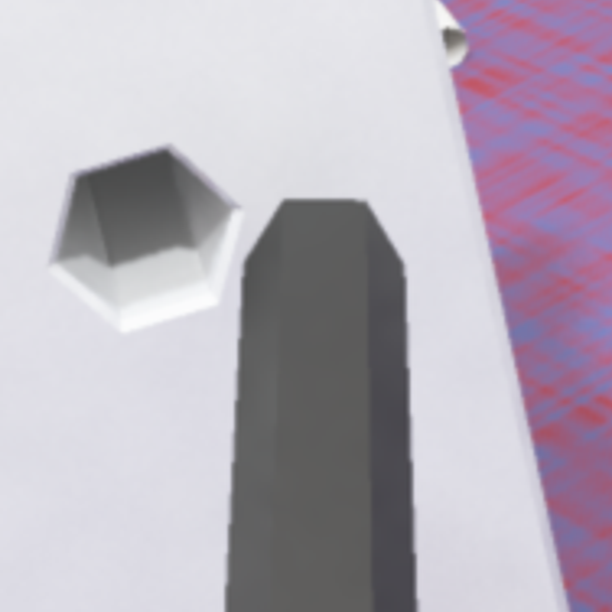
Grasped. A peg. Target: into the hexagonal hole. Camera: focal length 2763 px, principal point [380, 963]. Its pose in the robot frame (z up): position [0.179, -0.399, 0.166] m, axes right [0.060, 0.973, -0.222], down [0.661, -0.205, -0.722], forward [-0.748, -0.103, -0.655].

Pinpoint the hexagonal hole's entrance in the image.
[145, 239]
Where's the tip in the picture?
[324, 264]
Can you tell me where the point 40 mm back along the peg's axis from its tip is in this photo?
[321, 549]
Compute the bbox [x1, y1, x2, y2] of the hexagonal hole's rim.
[58, 155, 231, 320]
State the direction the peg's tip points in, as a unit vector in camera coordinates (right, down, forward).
[-0.01, -0.68, 0.73]
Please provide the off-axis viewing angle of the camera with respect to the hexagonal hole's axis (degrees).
26 deg
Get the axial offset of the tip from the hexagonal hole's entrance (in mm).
7 mm
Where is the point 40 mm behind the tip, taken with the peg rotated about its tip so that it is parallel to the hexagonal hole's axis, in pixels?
[421, 518]
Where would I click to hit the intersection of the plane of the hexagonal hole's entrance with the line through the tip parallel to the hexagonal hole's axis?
[309, 225]
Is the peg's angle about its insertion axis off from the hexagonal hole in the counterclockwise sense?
No.
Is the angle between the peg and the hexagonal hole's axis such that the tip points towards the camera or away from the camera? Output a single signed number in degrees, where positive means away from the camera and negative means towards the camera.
0
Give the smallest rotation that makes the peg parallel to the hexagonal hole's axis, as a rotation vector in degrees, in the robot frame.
[0, -1, 10]
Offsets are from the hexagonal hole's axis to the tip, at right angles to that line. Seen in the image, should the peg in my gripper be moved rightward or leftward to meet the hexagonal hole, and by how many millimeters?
Leftward, 13 mm
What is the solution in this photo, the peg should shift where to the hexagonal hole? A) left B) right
A
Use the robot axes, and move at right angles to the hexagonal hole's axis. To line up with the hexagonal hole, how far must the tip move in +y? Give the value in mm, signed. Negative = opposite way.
-13
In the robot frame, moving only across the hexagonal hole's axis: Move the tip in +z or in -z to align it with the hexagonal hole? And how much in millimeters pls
+z, 3 mm
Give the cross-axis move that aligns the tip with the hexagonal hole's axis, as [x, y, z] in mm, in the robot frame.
[1.7, -13.0, 2.9]
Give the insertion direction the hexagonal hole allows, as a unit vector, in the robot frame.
[-0.99, -0.13, 0.00]
